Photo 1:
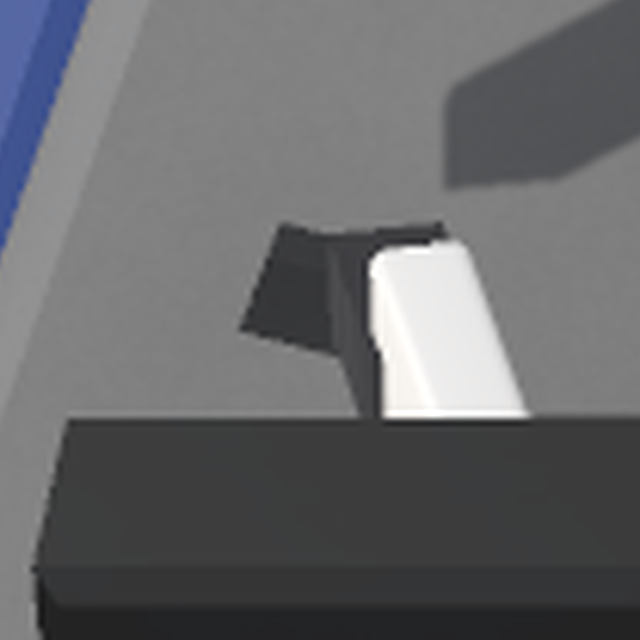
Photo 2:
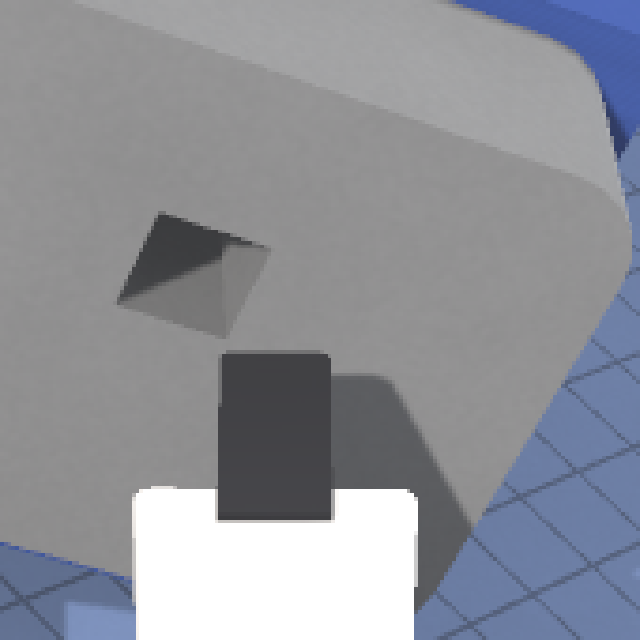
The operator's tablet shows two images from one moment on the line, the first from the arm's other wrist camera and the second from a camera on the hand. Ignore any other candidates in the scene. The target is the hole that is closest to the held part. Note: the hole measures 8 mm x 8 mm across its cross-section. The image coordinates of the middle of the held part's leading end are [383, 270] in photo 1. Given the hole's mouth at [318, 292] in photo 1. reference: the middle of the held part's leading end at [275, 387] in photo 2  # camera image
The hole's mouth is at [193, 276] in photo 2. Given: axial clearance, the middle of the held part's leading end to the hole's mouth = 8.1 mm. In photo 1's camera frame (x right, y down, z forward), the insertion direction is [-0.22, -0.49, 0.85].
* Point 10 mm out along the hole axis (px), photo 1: [342, 363]
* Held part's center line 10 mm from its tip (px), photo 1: [413, 350]
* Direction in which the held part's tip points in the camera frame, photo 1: [-0.23, -0.53, 0.82]
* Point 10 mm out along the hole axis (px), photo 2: [197, 370]
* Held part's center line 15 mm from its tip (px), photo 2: [274, 541]
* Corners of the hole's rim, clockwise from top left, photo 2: [159, 211], [272, 248], [226, 339], [115, 304]
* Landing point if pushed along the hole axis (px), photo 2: [269, 312]
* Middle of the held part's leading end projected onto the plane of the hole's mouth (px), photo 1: [362, 215]
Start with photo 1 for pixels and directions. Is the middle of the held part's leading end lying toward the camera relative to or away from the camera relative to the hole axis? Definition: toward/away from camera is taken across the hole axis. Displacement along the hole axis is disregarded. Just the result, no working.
Toward
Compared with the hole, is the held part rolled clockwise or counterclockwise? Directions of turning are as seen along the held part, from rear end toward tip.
Counterclockwise
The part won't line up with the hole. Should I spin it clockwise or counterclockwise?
Spin it 22.9° clockwise.
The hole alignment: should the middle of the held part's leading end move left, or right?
Left
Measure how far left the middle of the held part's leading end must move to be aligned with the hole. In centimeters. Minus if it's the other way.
+0.4
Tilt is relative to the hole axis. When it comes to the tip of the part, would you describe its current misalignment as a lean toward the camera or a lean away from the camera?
Toward
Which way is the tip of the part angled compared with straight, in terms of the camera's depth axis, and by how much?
Toward the camera, 2.8°
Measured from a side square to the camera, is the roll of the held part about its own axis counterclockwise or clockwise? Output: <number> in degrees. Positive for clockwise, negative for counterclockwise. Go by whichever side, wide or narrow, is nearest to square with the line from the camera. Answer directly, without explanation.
+16.4
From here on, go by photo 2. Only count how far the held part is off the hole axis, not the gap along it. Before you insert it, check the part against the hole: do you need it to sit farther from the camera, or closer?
Closer
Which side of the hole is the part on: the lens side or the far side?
the far side
